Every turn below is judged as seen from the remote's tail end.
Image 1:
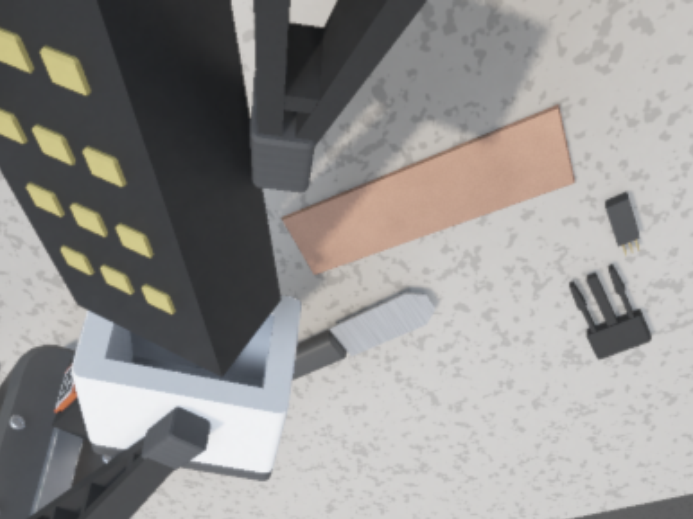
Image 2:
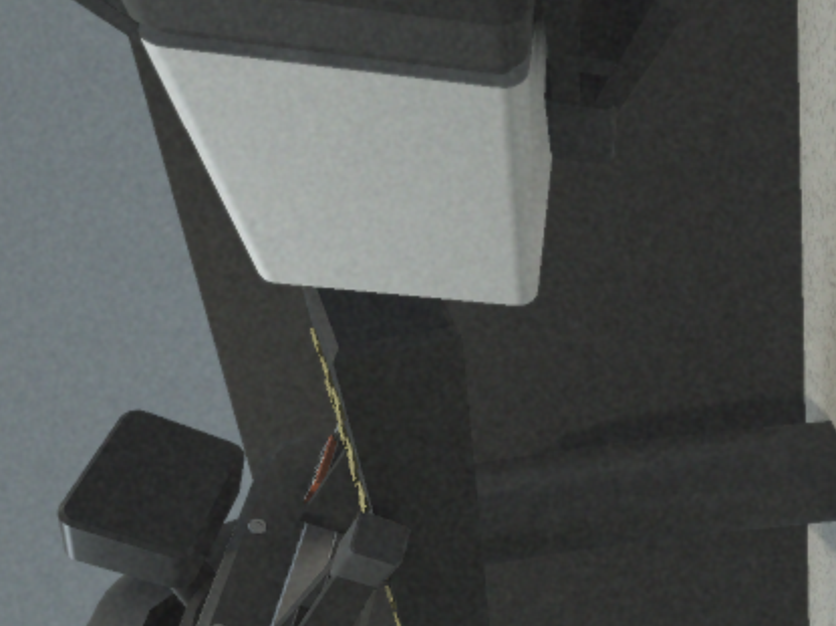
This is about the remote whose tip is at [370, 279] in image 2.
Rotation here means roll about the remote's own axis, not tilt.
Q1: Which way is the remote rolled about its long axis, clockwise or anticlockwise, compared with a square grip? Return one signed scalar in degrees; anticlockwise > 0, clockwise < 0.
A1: -29.4
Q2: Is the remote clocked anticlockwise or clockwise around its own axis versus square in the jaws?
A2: Clockwise
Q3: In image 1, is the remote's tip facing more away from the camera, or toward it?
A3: Away
